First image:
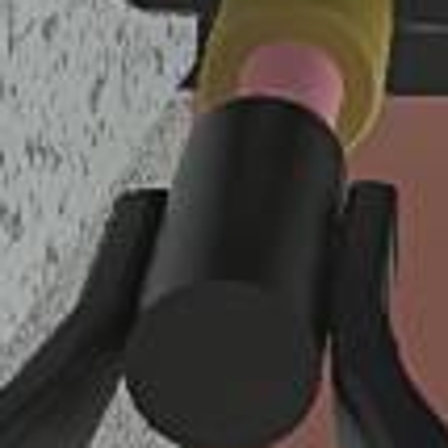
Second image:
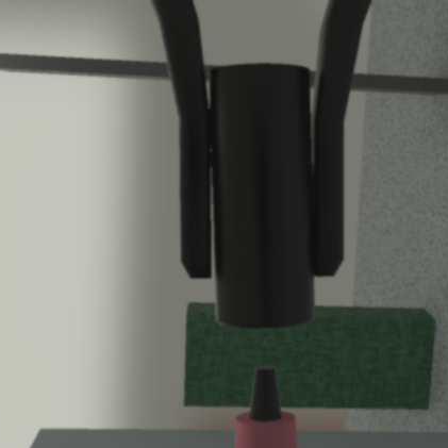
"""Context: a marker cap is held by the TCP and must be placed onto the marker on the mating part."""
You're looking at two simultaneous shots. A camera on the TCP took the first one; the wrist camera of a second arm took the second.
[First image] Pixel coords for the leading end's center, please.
(263, 171)

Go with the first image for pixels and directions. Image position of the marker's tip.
(272, 168)

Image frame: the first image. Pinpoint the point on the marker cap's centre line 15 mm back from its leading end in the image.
(244, 265)

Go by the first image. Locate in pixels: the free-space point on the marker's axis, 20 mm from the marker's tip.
(243, 292)

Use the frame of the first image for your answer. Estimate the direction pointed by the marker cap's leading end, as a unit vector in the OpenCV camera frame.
[-0.05, -0.32, 0.94]

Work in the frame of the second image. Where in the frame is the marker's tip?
(265, 367)

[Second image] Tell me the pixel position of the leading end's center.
(265, 320)

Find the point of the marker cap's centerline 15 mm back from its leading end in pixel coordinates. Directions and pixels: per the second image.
(262, 192)

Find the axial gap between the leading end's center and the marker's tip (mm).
6

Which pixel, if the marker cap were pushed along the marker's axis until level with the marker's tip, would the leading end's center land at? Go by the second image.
(266, 371)

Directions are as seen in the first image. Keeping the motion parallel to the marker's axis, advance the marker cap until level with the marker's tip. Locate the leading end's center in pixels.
(271, 137)

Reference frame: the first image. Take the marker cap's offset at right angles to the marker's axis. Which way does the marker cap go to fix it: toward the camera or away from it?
Away from the camera, 2 mm.

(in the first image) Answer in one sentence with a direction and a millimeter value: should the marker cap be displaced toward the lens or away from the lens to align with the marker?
It should be displaced 2 mm away from the lens.

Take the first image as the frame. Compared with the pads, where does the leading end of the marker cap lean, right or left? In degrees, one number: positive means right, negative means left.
-1

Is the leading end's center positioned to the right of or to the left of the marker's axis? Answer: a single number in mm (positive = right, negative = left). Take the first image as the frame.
-1
